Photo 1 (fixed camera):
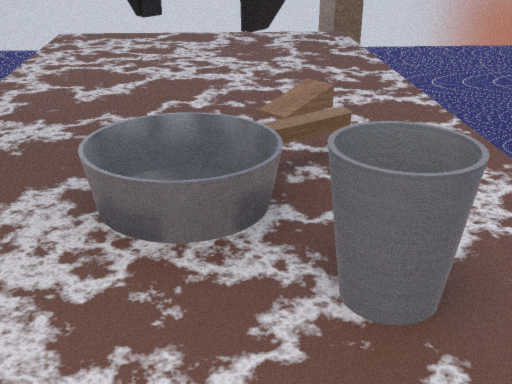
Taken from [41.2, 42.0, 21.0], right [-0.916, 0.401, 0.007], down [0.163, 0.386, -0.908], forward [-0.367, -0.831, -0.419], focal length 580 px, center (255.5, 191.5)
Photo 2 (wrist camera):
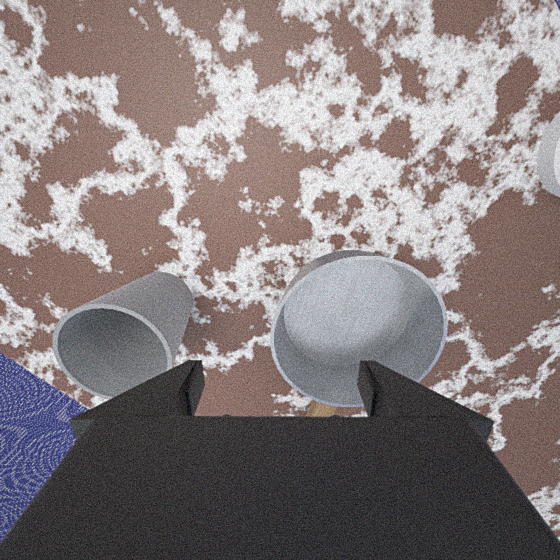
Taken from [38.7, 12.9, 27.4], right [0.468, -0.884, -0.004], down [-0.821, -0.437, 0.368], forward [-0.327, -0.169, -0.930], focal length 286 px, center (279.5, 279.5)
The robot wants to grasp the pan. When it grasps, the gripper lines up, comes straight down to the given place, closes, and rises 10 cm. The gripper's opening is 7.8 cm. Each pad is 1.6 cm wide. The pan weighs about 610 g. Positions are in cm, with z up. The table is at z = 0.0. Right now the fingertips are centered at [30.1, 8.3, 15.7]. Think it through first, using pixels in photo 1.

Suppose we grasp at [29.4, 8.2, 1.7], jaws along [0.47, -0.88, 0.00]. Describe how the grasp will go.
Open fingertips: [175, 211] and [259, 245]
Their height above the table: 1.7 cm
Way in: clear.
The fingers overlap it by 3.5 cm from their tips.
Width at the pads: 1.9 cm
Once gripped, the pads press on it about 20° from head-on.
Weight: about 610 g
Center of mass: [190, 179], 7.7 cm horizontally from the middle of where it's gripped
That's more twist than the pads can resist.
Answer: It swings in the fingers, since they grip too far from its center of mass.
